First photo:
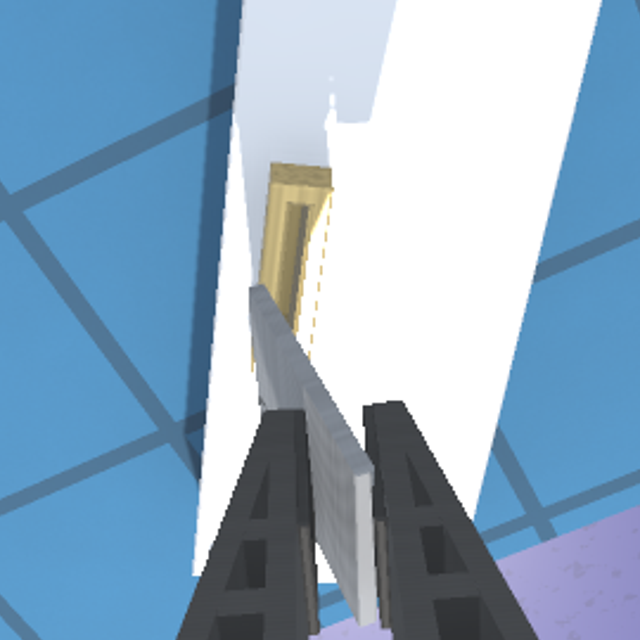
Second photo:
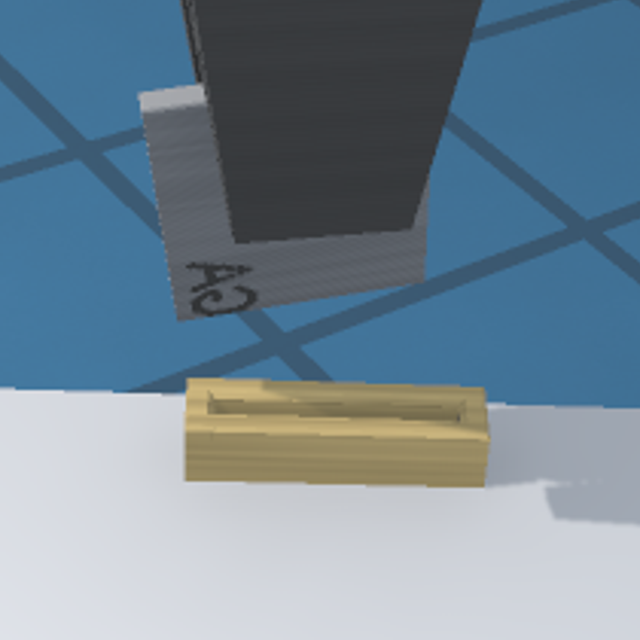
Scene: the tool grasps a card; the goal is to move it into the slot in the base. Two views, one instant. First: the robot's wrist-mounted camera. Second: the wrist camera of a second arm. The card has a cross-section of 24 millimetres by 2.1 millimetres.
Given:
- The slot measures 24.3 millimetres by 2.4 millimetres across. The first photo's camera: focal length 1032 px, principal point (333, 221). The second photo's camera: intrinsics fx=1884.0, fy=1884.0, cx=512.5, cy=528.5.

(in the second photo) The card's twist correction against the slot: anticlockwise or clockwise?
The twist correction is clockwise.
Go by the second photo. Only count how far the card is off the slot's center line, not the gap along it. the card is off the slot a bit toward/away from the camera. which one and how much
away, 3.1 mm
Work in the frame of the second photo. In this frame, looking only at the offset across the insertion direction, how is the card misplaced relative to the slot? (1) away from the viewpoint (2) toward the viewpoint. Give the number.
1
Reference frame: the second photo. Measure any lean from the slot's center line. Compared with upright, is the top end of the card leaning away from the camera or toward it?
toward
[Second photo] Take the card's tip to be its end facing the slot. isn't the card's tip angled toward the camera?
no
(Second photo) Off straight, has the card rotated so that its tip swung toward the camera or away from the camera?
Away from the camera
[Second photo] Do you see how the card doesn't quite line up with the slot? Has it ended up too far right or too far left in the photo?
It's ended up too far left.
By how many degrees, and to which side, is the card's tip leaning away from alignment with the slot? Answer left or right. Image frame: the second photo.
3 degrees, right
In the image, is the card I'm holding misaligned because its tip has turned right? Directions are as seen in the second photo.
Yes
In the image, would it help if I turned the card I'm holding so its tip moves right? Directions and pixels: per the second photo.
No
